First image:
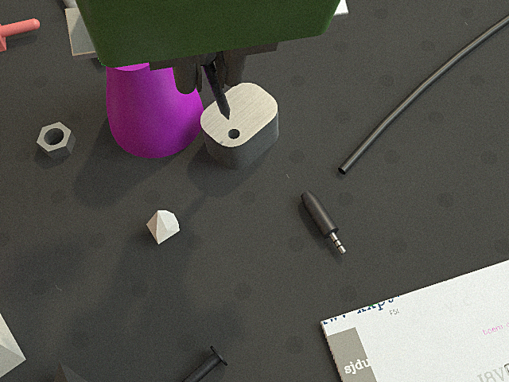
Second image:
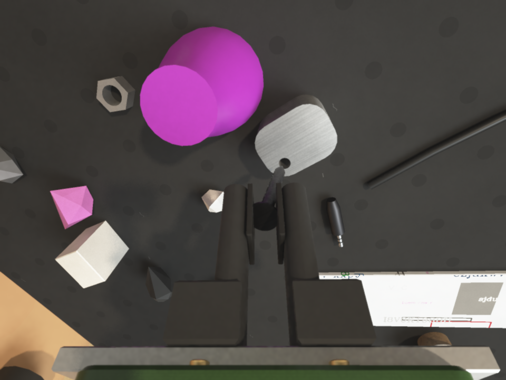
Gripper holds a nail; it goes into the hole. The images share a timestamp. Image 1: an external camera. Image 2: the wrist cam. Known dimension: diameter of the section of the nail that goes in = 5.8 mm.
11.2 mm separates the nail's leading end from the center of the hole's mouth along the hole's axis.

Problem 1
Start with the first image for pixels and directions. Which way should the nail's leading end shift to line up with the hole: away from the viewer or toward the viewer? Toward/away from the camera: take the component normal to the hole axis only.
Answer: toward
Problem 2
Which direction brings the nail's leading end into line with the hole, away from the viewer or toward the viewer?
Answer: toward
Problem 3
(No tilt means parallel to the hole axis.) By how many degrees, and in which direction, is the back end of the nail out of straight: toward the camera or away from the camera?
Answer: 2°, away from the camera
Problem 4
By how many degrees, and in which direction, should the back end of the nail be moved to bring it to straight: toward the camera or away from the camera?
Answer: 2°, toward the camera
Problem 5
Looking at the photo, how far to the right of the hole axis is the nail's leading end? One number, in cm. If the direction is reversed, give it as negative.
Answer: -0.17
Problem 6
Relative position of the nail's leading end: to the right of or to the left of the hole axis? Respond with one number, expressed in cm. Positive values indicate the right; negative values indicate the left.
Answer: -0.17
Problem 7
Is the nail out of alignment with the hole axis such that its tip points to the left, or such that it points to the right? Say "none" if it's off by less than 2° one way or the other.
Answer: right
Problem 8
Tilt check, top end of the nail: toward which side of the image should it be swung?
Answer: Right
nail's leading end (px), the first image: (228, 119)
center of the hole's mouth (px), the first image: (233, 133)
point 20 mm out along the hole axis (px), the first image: (230, 114)
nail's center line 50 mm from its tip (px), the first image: (206, 61)
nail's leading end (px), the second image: (281, 166)
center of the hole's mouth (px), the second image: (284, 163)
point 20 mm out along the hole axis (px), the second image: (284, 178)
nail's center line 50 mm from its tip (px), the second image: (265, 210)
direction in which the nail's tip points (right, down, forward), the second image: [0.22, -0.43, 0.87]
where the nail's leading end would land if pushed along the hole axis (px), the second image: (282, 158)
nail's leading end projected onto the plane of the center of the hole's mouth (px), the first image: (230, 130)
